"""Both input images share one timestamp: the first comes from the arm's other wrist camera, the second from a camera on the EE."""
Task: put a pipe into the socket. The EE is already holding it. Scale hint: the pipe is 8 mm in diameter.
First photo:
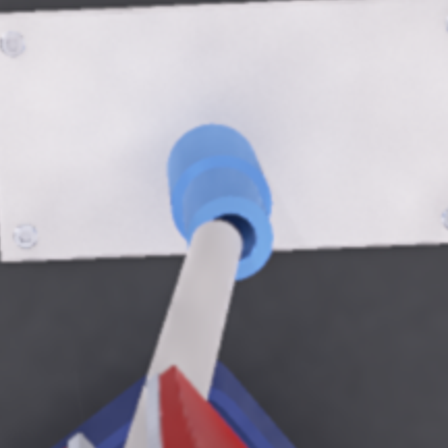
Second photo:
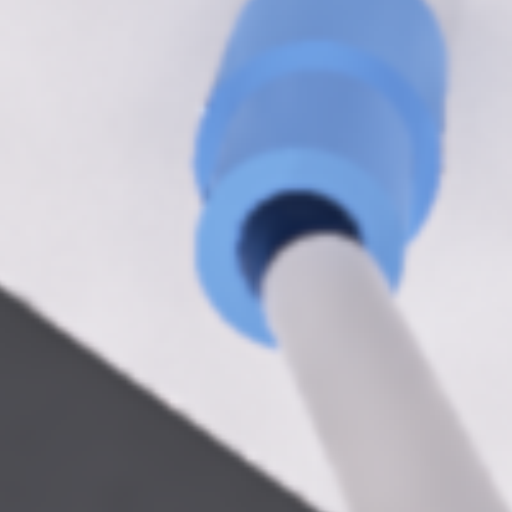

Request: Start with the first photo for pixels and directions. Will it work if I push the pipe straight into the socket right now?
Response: No. Tilt the pipe's back end 9° right and 6° toward the top of the picture, pivoting on its tip. Move the pipe 2.5 mm right. Then slide it straight in.
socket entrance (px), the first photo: (230, 238)
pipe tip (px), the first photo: (216, 244)
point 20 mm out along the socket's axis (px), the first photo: (238, 272)
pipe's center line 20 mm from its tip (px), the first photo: (203, 292)
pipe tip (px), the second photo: (323, 294)
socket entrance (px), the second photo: (299, 251)
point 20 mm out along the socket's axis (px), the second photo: (281, 339)
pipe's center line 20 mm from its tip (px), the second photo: (369, 389)
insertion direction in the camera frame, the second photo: [0.00, -0.30, 0.95]
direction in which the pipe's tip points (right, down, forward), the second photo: [-0.19, -0.31, 0.93]
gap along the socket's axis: 4.3 mm
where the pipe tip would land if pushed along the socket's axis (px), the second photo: (326, 276)
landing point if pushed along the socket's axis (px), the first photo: (215, 237)
